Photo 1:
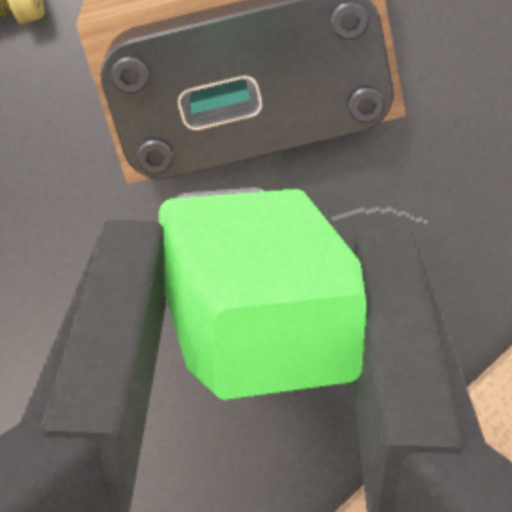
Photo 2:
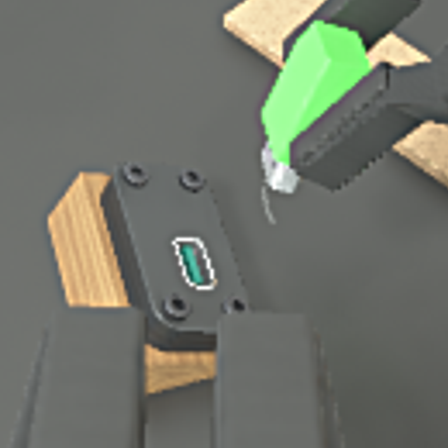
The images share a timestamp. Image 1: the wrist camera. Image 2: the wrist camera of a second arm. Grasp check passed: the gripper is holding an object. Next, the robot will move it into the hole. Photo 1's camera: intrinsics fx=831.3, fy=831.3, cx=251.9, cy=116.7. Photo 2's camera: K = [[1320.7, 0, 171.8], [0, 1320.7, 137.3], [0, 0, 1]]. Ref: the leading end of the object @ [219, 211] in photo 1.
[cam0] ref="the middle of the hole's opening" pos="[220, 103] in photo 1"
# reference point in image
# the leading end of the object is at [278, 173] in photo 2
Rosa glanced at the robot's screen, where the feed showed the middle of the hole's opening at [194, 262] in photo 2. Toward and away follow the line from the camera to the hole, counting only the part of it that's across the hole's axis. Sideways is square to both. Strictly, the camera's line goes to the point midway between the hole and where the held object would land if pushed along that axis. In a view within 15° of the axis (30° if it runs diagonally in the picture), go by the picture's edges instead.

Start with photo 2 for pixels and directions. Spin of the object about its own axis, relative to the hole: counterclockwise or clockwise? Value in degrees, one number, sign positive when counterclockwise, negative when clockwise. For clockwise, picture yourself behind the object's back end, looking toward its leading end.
-15
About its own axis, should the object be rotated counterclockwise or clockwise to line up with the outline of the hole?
counterclockwise
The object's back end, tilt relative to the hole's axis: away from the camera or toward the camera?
away
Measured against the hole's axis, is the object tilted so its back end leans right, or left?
left
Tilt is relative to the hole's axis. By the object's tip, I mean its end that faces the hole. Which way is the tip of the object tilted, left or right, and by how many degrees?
Right, 8 degrees
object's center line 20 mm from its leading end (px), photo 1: [256, 281]
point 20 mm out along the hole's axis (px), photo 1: [223, 146]
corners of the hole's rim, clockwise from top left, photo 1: [177, 94], [252, 75], [262, 111], [187, 130]
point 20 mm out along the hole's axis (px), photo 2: [232, 208]
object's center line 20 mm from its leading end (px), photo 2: [315, 99]
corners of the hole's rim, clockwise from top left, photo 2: [174, 238], [199, 239], [215, 286], [189, 285]
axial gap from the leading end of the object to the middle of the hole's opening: 35.0 mm
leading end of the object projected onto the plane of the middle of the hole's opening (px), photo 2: [208, 269]
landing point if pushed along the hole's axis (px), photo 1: [214, 121]
